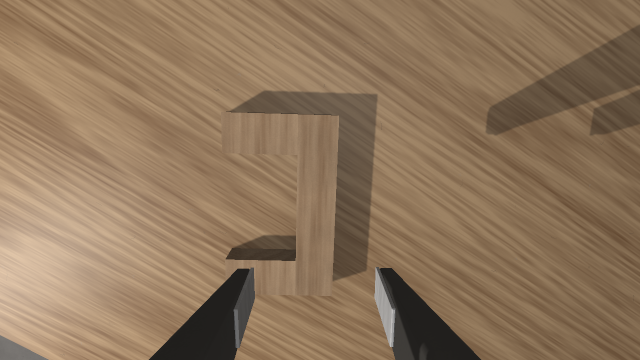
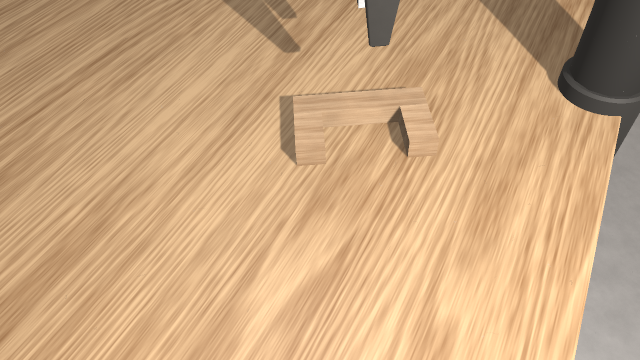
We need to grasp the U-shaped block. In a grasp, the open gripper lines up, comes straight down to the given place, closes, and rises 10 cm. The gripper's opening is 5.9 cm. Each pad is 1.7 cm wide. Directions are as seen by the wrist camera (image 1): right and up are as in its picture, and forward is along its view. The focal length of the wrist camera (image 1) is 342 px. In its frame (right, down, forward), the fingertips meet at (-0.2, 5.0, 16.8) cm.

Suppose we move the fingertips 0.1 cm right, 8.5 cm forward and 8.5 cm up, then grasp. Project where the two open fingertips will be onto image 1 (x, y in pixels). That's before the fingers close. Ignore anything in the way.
(278, 132) and (358, 133)

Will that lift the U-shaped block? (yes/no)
no

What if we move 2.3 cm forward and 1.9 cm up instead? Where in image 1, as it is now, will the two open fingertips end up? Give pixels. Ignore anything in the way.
(262, 236) and (368, 235)

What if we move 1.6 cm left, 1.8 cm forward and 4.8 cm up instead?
(230, 185) and (339, 184)

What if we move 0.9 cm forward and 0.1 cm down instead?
(257, 278) and (372, 278)

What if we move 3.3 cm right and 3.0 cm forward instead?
(322, 267) and (424, 267)
